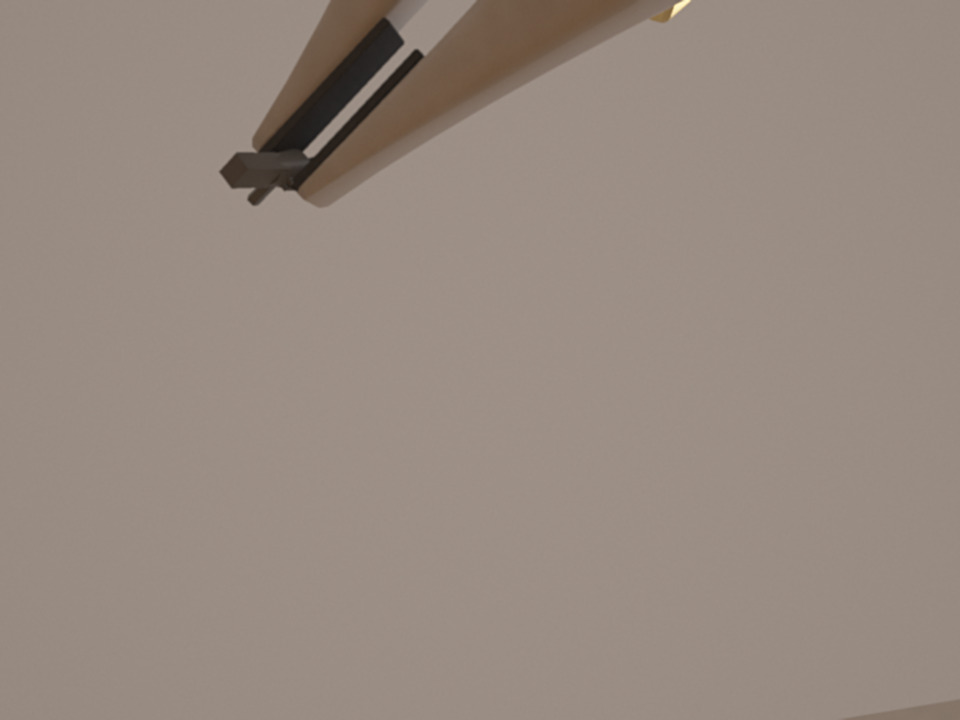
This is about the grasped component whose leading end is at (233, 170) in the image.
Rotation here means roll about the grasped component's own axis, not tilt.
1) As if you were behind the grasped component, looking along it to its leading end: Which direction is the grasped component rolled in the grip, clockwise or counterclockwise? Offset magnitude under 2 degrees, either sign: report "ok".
counterclockwise
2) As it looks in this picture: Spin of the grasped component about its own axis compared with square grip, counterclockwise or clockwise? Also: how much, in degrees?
7 degrees clockwise
